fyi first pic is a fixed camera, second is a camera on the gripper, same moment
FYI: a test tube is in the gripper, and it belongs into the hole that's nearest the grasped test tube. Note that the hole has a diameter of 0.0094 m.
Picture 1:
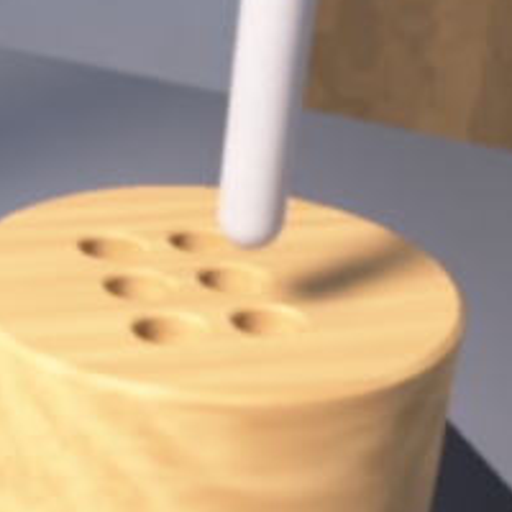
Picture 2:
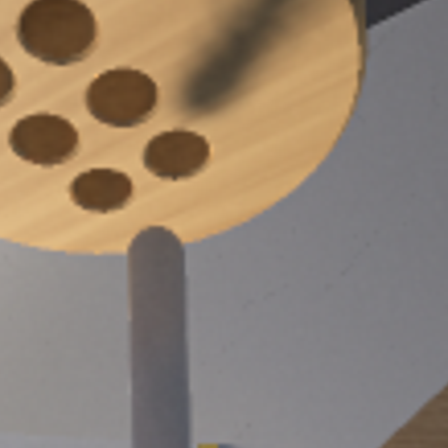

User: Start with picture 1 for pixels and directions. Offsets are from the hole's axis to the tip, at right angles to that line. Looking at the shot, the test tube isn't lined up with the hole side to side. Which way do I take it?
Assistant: Right
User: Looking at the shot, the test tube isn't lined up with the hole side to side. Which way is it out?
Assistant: Left
